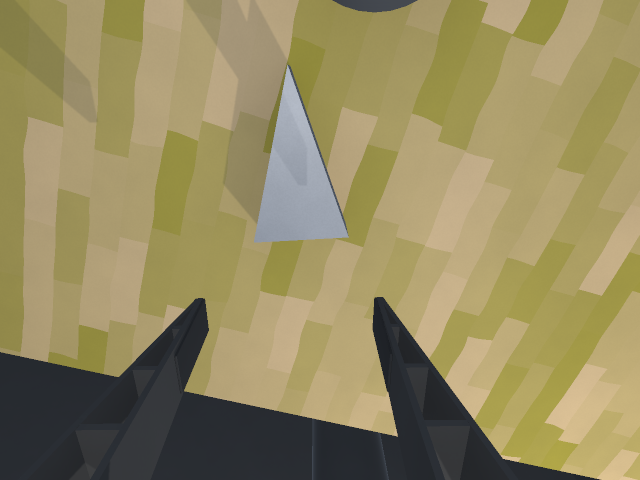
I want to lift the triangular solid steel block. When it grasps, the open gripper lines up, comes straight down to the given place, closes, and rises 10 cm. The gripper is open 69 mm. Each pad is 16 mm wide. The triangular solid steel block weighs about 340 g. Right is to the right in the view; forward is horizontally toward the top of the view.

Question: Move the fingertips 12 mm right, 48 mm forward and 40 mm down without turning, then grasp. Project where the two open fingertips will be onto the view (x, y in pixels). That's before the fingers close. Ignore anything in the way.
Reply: (242, 177) and (391, 176)

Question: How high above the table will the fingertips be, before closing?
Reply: 26 mm

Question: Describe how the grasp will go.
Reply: The fingers miss it, and close on air.

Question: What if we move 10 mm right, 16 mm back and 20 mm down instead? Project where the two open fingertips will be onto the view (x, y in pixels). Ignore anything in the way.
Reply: (242, 321) and (387, 320)

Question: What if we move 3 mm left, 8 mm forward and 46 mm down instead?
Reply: (221, 252) and (355, 251)
